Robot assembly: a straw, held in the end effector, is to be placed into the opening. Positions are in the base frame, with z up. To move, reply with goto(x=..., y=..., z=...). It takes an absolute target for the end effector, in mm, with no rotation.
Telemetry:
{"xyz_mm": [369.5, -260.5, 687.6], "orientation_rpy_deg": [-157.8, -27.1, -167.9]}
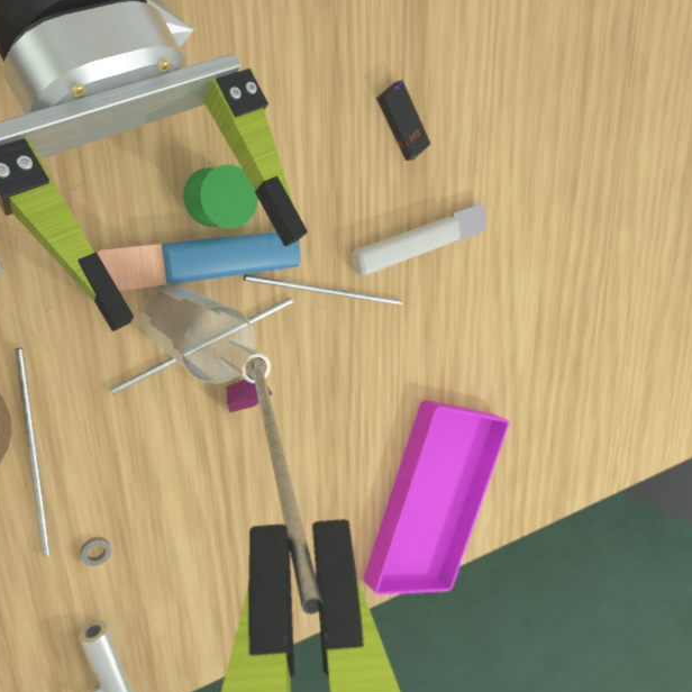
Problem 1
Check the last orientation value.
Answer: [-157.8, -27.1, -167.9]

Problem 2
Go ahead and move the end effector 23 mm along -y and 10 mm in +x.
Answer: goto(x=379.5, y=-283.5, z=687.6)
